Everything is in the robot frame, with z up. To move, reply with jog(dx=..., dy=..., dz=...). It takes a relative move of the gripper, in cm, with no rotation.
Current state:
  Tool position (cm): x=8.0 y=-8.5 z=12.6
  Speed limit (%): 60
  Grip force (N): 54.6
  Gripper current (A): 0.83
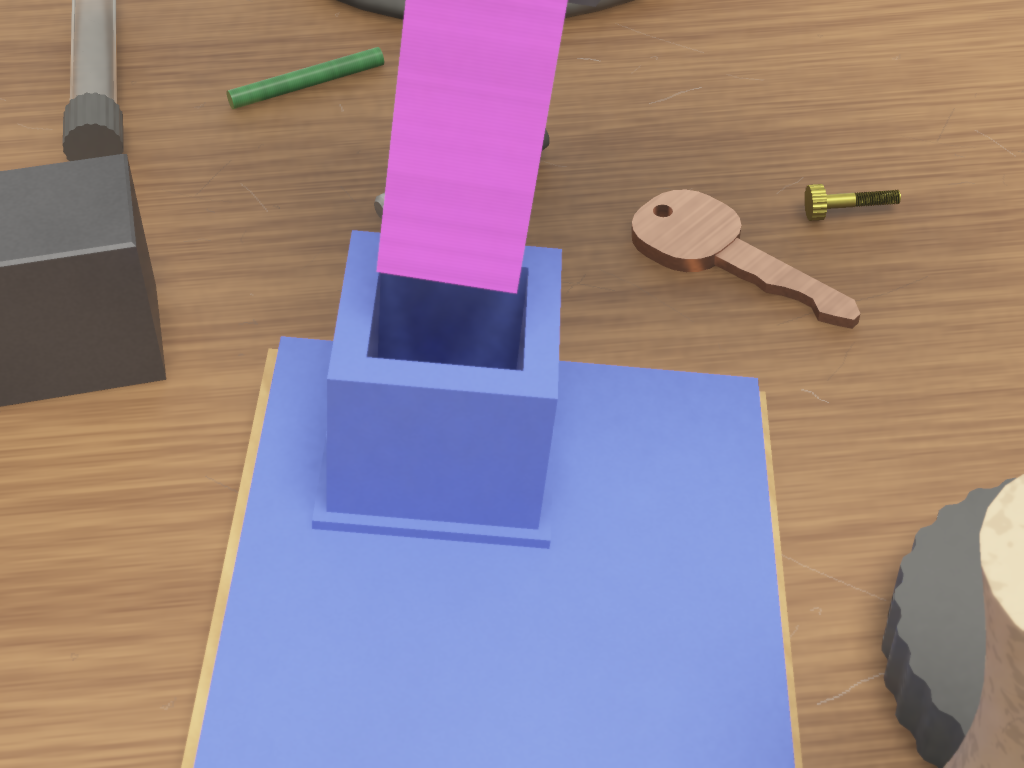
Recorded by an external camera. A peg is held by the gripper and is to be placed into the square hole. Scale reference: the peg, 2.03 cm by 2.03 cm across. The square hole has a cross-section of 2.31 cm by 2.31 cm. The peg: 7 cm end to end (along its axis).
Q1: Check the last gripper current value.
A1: 0.83 A

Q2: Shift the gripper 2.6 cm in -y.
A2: jog(dx=0.0, dy=-2.6, dz=0.0)
